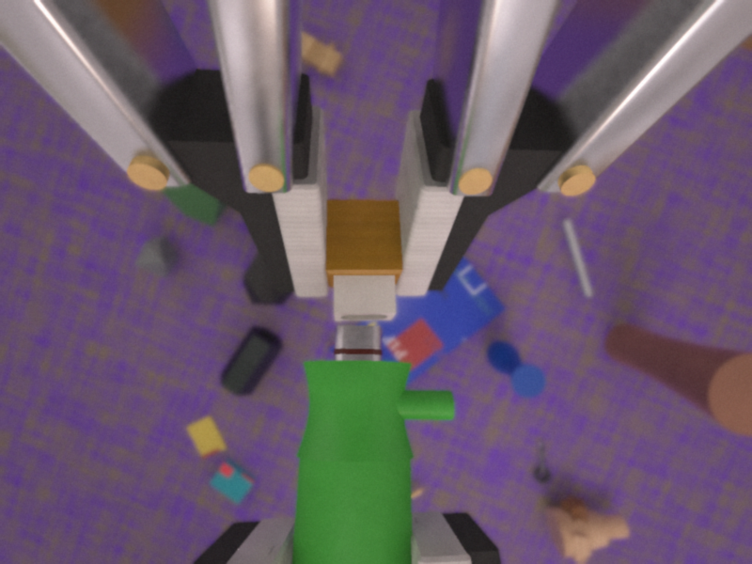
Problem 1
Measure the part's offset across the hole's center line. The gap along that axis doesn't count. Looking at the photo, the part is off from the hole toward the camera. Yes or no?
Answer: Yes
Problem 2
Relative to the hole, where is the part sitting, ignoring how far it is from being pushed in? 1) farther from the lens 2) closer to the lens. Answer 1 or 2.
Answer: 2
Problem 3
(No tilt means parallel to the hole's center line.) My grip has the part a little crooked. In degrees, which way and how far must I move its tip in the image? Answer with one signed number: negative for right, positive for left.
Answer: 2°
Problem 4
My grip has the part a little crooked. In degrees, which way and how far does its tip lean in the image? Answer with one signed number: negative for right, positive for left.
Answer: -2°
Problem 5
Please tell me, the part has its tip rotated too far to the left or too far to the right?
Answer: Too far to the right.
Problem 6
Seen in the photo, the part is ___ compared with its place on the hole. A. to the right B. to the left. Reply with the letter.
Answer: B
